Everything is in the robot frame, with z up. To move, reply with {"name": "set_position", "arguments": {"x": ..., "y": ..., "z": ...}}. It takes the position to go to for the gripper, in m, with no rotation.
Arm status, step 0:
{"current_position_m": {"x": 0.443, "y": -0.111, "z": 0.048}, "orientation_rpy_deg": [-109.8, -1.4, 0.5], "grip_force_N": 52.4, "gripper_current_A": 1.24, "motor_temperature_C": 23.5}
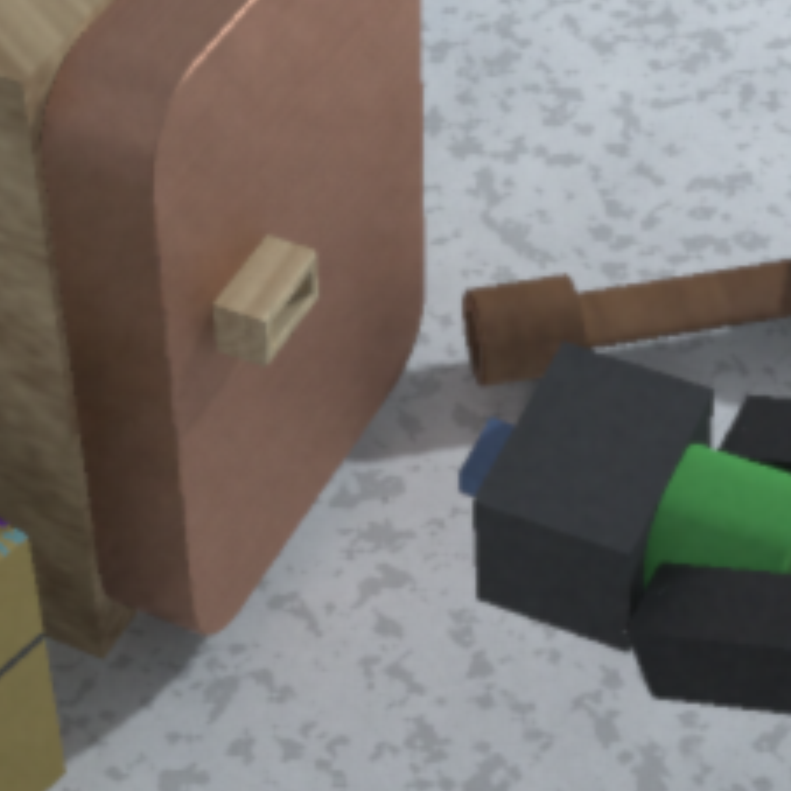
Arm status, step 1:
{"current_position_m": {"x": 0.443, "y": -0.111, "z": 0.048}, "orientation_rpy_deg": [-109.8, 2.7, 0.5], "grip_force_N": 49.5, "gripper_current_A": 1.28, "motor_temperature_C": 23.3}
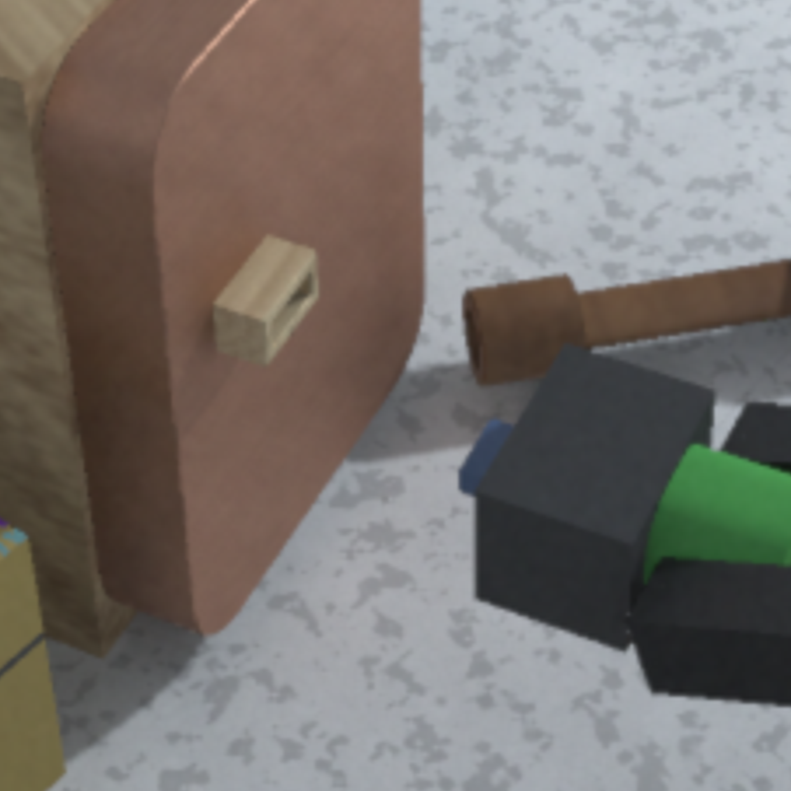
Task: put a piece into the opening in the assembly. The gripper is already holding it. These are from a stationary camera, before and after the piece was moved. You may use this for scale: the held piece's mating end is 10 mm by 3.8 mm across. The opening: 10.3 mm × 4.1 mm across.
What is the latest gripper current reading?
1.28 A
